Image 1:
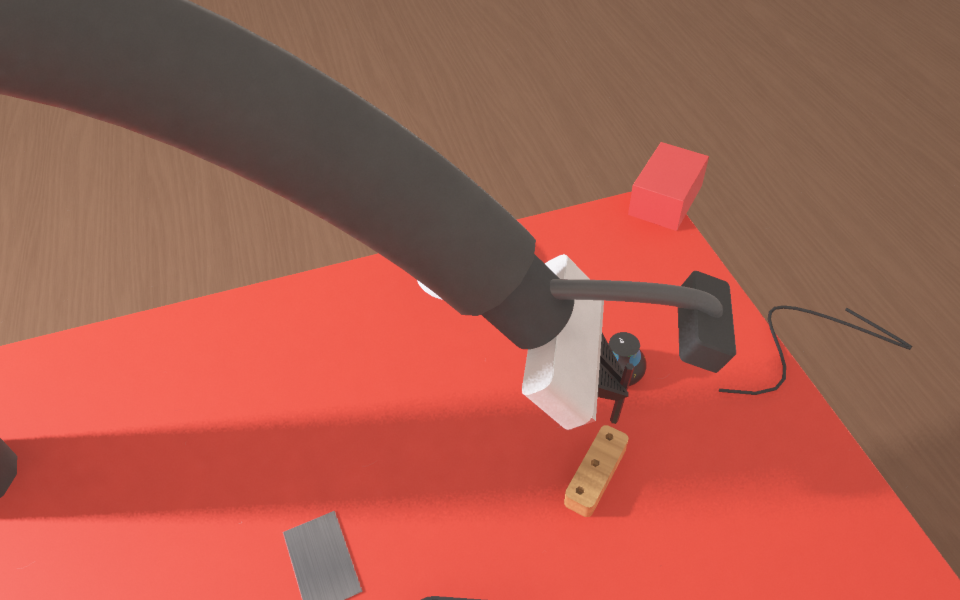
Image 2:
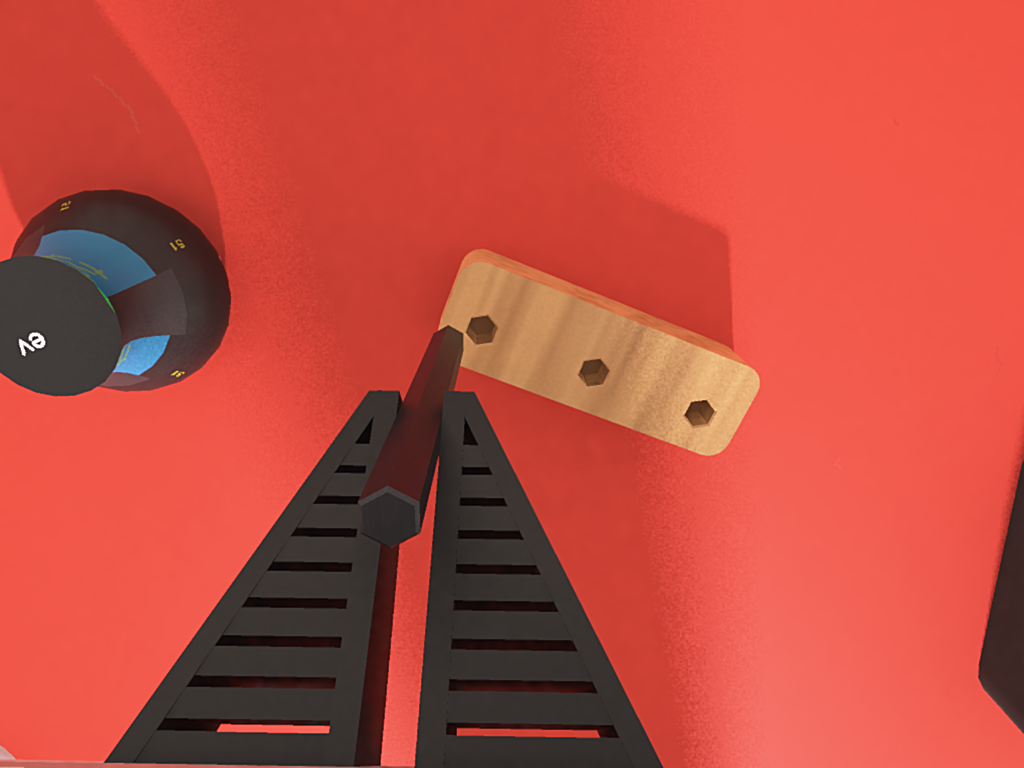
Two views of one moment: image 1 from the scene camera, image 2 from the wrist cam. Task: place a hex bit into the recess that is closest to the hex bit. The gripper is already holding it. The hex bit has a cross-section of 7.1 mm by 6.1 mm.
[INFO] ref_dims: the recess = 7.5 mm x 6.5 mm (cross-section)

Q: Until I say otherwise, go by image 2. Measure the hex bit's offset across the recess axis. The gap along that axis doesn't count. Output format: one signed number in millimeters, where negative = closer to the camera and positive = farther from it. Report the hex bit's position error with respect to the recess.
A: -1.1
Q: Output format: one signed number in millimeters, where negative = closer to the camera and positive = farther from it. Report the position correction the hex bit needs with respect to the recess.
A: 1.1
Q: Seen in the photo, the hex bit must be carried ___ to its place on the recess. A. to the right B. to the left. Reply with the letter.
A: A
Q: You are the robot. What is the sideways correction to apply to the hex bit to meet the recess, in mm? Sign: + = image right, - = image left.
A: +6.8 mm
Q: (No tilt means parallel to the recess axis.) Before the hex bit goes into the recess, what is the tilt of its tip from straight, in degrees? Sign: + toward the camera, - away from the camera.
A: -3°
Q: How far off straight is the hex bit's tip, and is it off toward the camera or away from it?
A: 3°, away from the camera
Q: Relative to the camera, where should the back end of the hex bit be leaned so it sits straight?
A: Away from the camera
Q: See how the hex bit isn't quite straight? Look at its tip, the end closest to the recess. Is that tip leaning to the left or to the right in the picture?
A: Right
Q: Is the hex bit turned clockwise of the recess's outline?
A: No.
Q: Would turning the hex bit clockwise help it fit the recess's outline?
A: Yes.
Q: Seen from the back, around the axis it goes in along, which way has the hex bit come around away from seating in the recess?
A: Counterclockwise
